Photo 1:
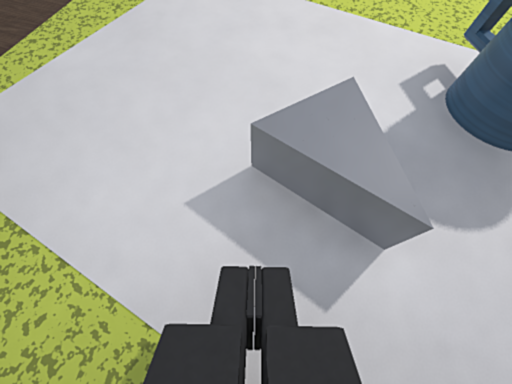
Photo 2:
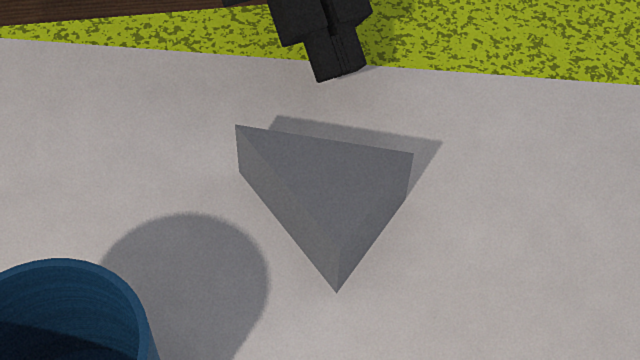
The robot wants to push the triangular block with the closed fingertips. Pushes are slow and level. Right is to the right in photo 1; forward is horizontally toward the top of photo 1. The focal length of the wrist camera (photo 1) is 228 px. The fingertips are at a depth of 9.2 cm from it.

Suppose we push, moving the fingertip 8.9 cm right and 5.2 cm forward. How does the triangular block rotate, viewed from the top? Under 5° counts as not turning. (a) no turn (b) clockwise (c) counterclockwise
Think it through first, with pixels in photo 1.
The push goes from (254, 281) to (430, 172).
In photo 1, it goes mostly right.
The center of mass is at (328, 156). Projected to the push's height, it's at (333, 146).
The push's line passes below the center of mass.
Pushing right, below the center of mass, turns it counterclockwise.
Answer: c

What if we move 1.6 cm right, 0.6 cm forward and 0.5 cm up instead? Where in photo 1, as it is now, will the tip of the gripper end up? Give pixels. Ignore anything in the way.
(295, 265)

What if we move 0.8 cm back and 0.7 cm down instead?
(254, 303)
